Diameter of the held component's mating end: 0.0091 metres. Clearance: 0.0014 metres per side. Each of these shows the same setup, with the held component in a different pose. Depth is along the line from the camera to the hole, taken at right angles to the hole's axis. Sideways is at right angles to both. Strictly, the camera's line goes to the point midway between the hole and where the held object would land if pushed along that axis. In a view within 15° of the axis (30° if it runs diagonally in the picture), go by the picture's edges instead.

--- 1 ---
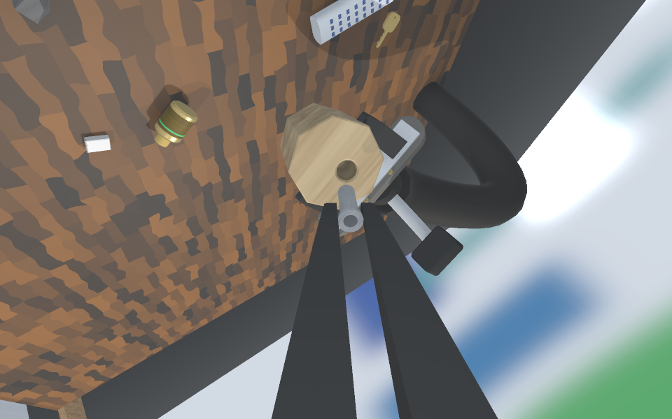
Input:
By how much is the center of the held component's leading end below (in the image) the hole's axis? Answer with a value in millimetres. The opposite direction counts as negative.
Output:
8.5
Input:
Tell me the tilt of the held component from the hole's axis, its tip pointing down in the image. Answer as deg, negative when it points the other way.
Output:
-7
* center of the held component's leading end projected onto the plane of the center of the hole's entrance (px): [341, 185]

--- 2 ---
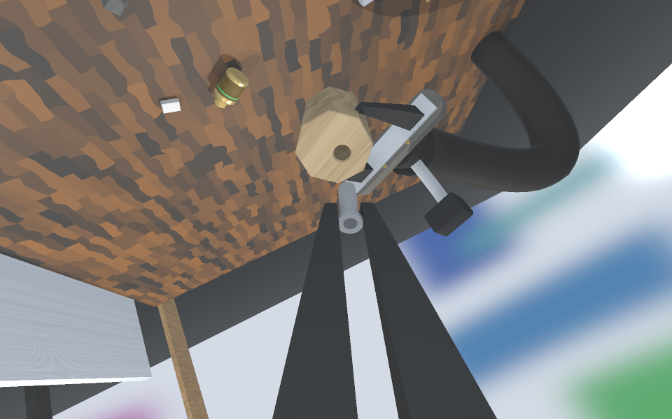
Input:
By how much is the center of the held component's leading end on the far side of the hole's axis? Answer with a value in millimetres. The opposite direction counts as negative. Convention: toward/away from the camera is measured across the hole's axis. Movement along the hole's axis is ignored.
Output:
-5.9
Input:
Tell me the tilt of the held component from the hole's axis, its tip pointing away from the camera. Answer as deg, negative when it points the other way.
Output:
-5
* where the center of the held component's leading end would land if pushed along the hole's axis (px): [343, 145]

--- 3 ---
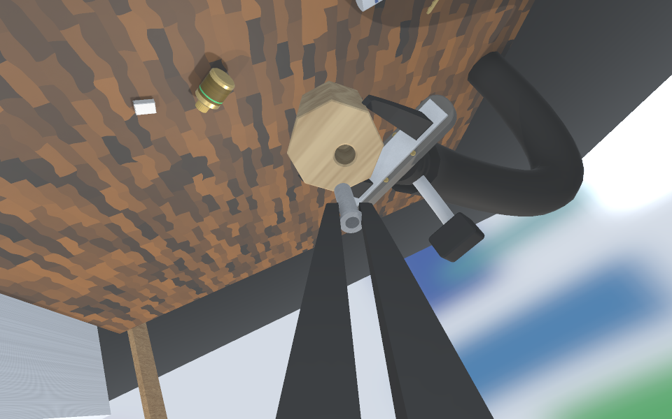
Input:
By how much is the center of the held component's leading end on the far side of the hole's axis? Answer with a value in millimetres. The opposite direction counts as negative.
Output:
12.7
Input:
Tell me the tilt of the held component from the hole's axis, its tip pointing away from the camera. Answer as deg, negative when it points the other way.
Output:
-7
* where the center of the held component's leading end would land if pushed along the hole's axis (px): [340, 177]

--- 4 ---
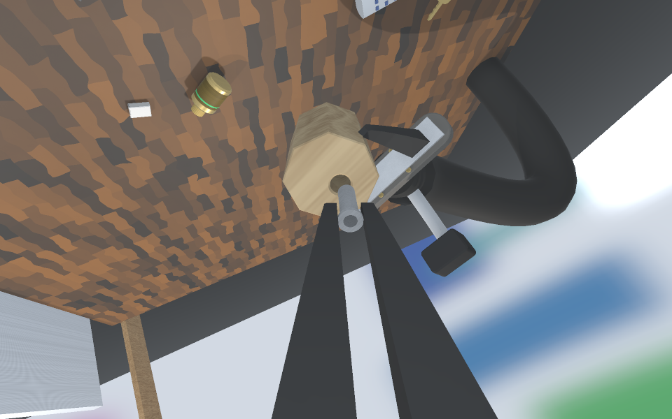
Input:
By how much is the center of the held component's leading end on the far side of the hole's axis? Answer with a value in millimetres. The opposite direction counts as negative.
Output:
-0.7
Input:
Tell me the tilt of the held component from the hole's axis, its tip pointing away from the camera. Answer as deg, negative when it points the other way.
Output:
0
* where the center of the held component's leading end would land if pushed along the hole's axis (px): [345, 183]

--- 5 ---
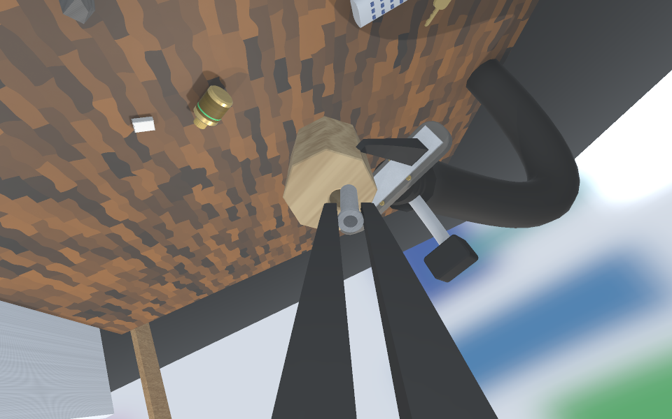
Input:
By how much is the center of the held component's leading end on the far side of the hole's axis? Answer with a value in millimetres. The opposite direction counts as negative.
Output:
-9.6
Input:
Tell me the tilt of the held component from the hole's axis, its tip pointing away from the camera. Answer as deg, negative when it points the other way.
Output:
-1
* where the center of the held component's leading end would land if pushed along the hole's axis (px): [347, 183]

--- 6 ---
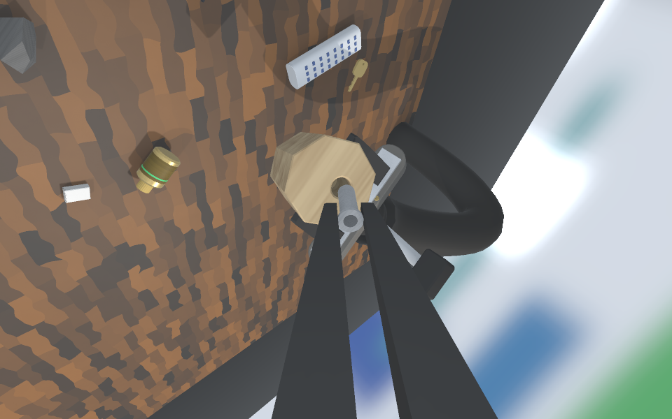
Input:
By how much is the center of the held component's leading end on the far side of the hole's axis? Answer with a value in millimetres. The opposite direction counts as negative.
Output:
-1.3
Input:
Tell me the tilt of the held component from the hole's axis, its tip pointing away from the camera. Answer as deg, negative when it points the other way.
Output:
4
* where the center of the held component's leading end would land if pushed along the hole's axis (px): [339, 188]

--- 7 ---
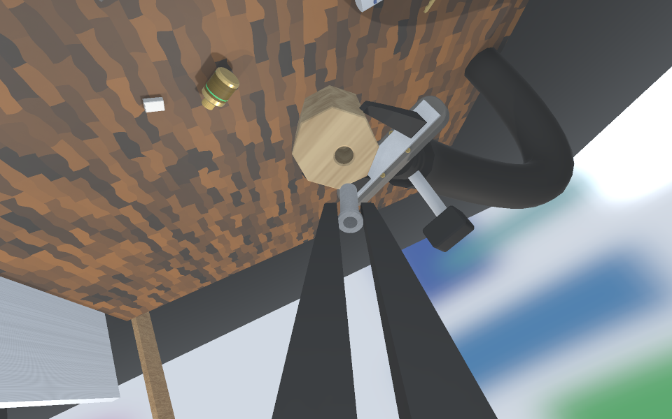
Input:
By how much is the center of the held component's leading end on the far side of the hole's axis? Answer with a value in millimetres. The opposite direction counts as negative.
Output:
4.4
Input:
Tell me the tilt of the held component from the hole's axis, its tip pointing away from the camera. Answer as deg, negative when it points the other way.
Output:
-3
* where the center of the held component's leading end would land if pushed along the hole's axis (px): [343, 162]

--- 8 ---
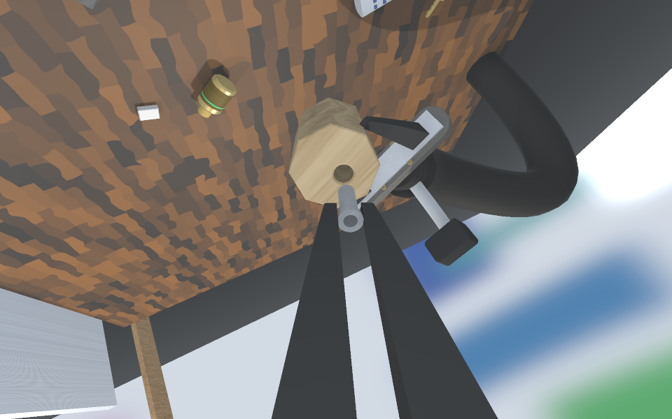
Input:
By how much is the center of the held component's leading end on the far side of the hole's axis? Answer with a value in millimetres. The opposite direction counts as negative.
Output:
0.0
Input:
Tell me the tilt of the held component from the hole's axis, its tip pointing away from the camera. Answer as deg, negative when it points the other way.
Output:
0
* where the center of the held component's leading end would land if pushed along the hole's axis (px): [343, 174]
